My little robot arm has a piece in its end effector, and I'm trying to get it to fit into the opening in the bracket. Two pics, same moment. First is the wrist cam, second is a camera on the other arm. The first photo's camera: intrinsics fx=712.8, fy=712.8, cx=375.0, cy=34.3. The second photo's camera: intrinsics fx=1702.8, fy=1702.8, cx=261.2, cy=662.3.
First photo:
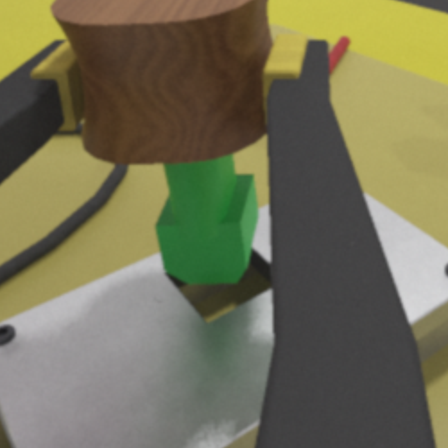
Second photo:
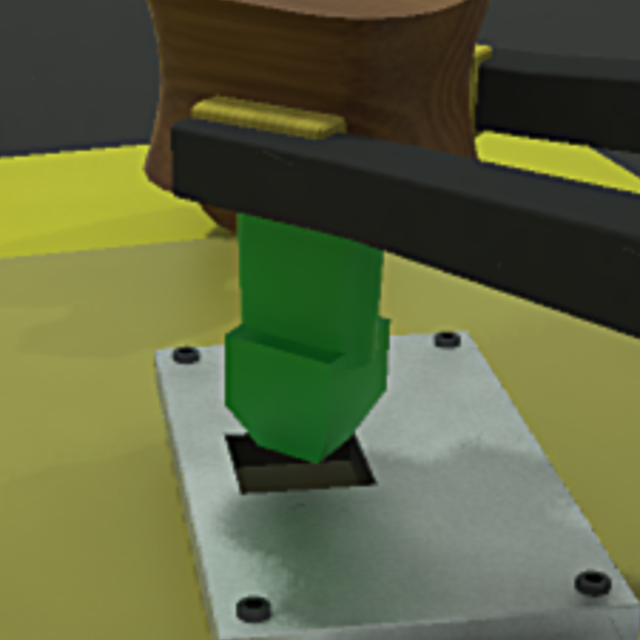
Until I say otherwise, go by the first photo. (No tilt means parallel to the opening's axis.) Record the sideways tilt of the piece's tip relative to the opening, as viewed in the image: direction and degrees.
Right, 3°
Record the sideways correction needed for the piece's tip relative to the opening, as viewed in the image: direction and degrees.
Left, 3°
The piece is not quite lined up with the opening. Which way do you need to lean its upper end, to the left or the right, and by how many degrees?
To the right, 3°
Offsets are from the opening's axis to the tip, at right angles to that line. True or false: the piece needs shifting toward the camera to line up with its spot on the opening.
False
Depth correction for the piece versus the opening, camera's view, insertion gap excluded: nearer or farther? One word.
farther
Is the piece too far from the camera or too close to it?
Too close to the camera, by 1.6 mm.
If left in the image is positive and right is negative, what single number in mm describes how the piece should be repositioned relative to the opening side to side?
-1.6 mm
